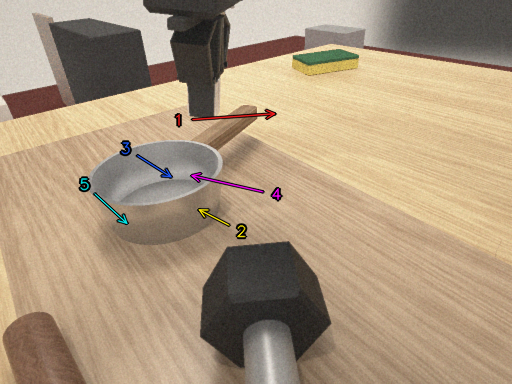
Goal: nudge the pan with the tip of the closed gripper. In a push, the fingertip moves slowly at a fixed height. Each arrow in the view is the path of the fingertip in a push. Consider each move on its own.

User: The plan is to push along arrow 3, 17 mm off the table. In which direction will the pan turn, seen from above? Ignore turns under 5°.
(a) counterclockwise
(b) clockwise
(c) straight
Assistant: b

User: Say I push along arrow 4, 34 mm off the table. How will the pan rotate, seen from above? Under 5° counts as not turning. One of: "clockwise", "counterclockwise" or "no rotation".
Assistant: no rotation

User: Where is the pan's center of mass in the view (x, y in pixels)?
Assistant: [170, 187]
